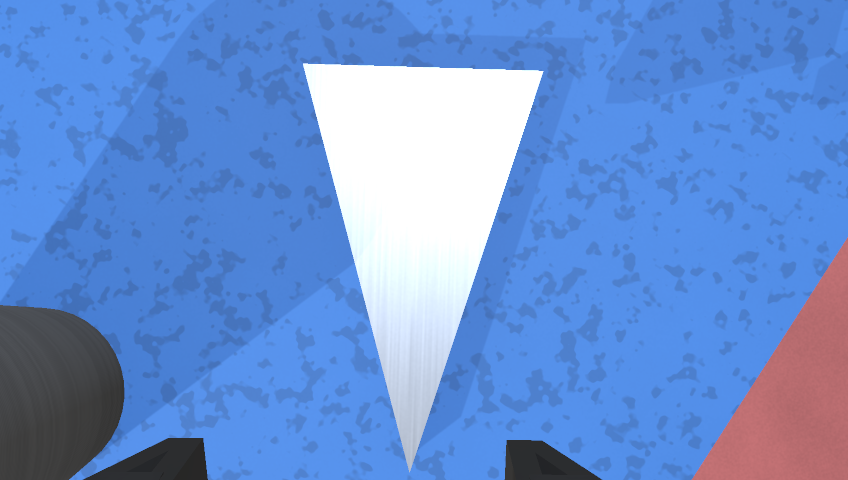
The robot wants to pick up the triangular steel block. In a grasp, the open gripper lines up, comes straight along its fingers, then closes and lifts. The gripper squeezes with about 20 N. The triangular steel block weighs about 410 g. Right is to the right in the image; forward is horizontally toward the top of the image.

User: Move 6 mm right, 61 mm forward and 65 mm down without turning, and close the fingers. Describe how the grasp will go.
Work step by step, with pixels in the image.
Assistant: Open fingertips: (320, 113) and (498, 113)
Their height above the table: 31 mm
Way in: clear.
Between the pads: nothing. They close 14 mm short of it.
Answer: The fingers miss it, and close on air.
